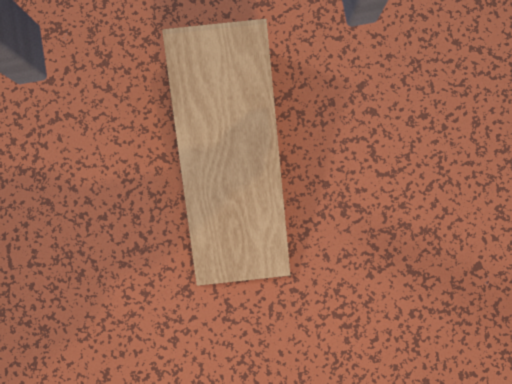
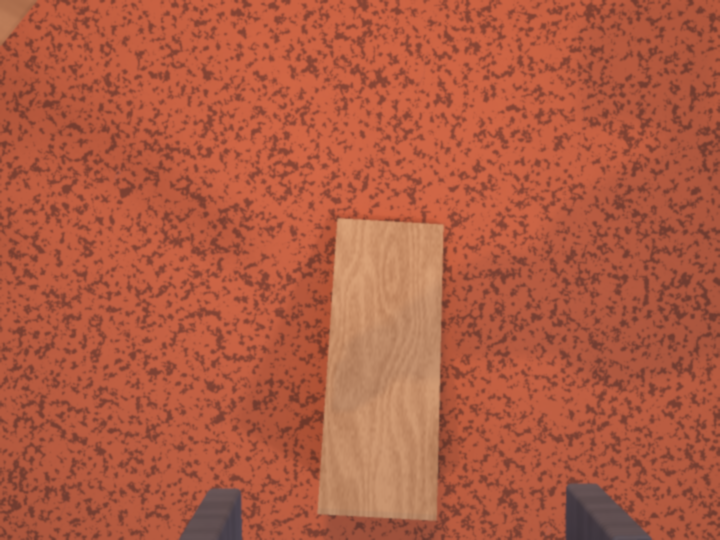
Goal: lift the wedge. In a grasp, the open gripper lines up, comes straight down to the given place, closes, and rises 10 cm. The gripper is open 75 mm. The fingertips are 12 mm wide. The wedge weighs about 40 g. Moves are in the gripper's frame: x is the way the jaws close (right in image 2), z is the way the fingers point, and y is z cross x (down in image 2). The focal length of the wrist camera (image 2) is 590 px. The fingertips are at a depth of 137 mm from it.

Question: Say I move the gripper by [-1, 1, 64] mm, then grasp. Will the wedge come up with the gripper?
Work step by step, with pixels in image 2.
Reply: Open fingertips: [276, 435] and [496, 432]
Their height above the table: 23 mm
Way in: clear.
The fingers overlap it by 3 mm from their tips.
Width at the pads: 39 mm
Once gripped, the pads press on it about 5° from head-on.
Weight: about 40 g
Center of mass: [381, 394], 12 mm horizontally from the middle of where it's gripped
The pads can hold that.
Answer: Yes.
